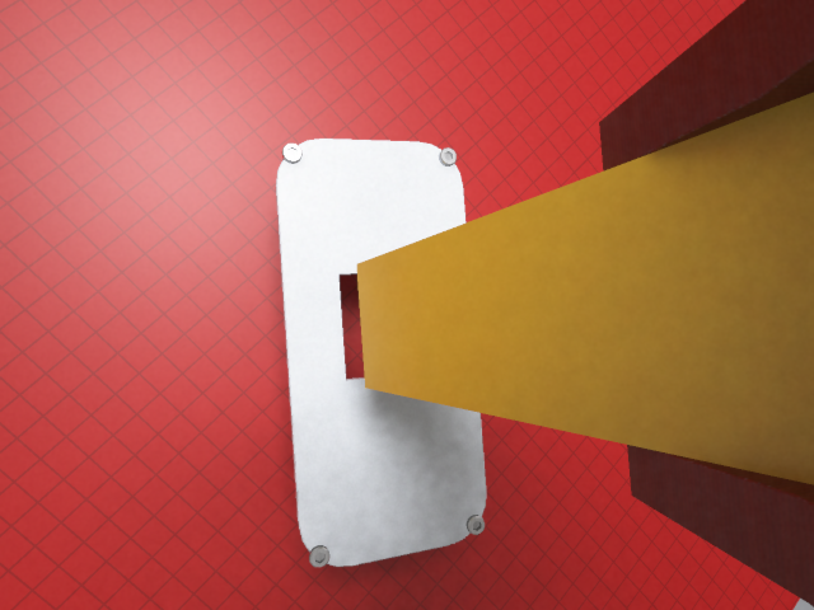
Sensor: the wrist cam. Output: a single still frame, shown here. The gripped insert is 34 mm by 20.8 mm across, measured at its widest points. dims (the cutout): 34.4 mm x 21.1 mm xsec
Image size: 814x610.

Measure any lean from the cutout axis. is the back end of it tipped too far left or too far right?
right
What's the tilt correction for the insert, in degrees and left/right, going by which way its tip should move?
8.2° right
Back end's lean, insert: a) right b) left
a
